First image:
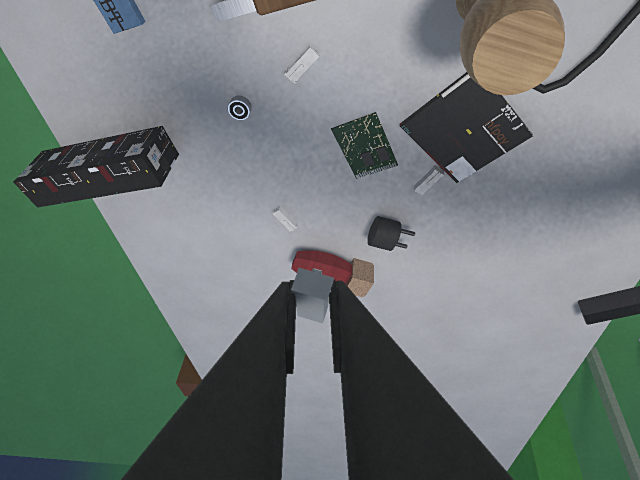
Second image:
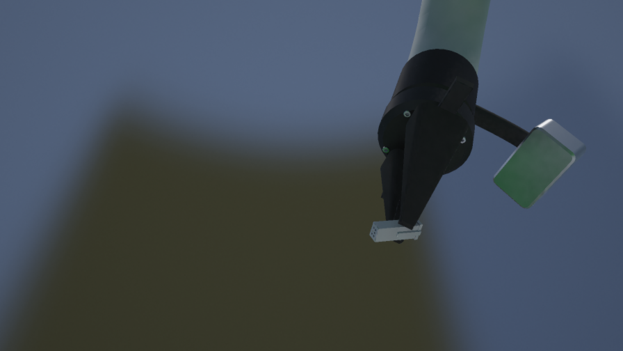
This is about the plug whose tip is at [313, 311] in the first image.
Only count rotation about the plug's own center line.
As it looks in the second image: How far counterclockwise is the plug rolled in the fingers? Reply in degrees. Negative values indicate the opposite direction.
18
